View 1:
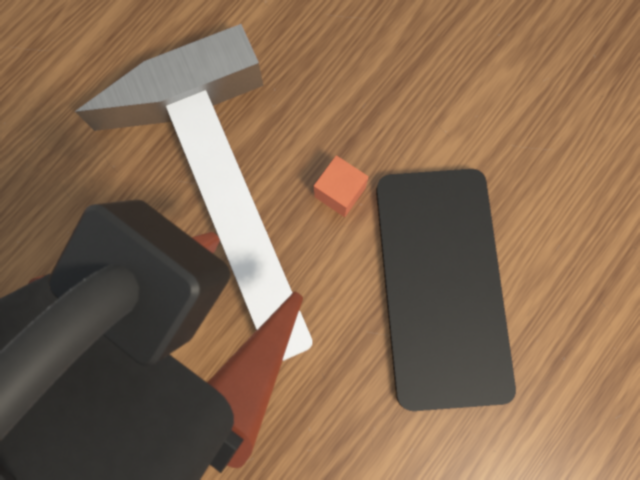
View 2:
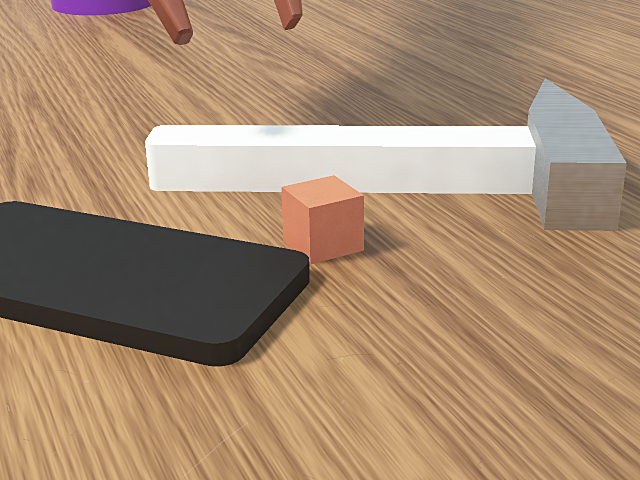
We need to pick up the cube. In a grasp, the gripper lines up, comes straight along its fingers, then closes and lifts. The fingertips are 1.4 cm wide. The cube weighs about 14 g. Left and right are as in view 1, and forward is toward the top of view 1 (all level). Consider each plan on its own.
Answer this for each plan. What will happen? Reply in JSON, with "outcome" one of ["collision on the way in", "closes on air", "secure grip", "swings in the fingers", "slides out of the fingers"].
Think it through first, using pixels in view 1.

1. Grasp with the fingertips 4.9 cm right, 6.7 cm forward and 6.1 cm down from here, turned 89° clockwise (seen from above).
Open fingertips: (320, 215) and (360, 158)
Their height above the table: 1.3 cm
Way in: clear.
The fingers overlap it by 1.7 cm from their tips.
Width at the pads: 2.4 cm
Once gripped, the pads press on it head-on.
Weight: about 14 g
Center of mass: (340, 187)
The pads can hold that.
Answer: {"outcome": "secure grip"}

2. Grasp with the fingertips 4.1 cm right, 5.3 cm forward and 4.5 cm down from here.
Open fingertips: (298, 178) and (360, 220)
Their height above the table: 2.9 cm
Way in: clear.
Between the pads: nothing. They close 0.4 cm short of it.
Answer: {"outcome": "closes on air"}

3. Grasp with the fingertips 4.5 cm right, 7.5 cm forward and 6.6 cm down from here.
Open fingertips: (304, 158) and (362, 197)
Their height above the table: 0.8 cm
Way in: clear.
The fingers overlap it by 2.4 cm from their tips.
Width at the pads: 2.4 cm
Once gripped, the pads press on it head-on.
Weight: about 14 g
Center of mass: (340, 187)
The pads can hold that.
Answer: {"outcome": "secure grip"}

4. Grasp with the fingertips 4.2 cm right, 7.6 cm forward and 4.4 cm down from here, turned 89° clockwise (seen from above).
Open fingertips: (309, 194) and (351, 135)
Their height above the table: 3.0 cm
Way in: clear.
Between the pads: nothing. They close 0.2 cm short of it.
Answer: {"outcome": "closes on air"}

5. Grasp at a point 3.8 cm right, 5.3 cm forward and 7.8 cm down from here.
Open fingertips: (295, 193) and (352, 231)
Their height above the table: -0.4 cm
Way in: a finger hits the hammer at (259, 215).
Answer: {"outcome": "collision on the way in"}
